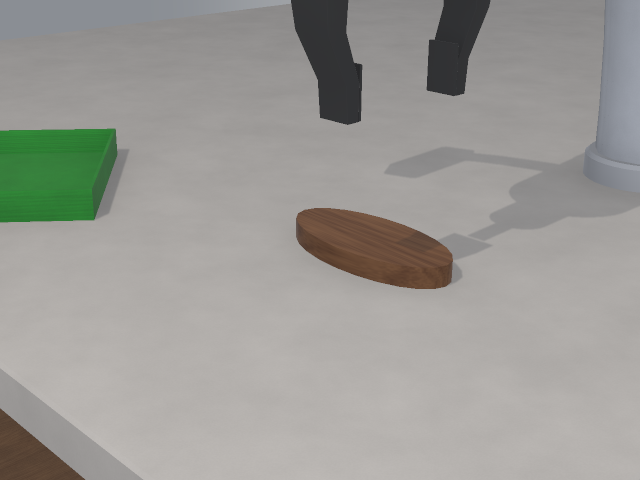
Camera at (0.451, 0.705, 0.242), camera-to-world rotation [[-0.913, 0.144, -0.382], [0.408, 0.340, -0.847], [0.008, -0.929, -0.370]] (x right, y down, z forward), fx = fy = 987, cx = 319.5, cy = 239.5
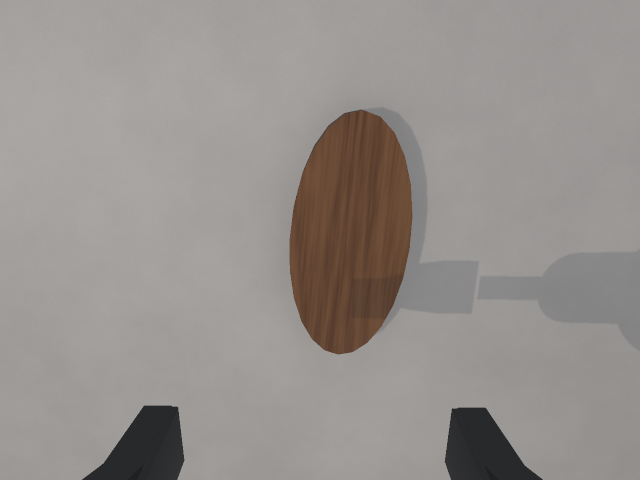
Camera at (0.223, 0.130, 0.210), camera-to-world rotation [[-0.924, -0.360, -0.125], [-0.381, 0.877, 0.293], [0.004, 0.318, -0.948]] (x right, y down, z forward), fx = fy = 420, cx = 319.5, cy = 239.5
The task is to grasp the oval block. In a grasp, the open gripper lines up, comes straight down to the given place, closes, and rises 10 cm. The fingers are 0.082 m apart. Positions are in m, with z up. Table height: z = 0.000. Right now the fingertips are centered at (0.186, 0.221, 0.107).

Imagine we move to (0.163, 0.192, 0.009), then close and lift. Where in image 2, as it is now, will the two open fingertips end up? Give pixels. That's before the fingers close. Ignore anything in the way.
(298, 263) and (458, 264)

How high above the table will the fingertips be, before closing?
0.009 m

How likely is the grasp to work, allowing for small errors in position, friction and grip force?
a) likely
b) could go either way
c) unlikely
c

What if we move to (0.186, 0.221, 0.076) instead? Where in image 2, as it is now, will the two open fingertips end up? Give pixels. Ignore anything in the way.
(206, 372) and (424, 373)

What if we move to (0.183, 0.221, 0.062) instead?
(222, 353) and (422, 354)

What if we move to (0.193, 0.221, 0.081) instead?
(185, 375) and (410, 376)

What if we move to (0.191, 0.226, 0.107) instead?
(161, 440) and (425, 442)

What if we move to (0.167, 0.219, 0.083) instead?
(252, 397) and (476, 398)
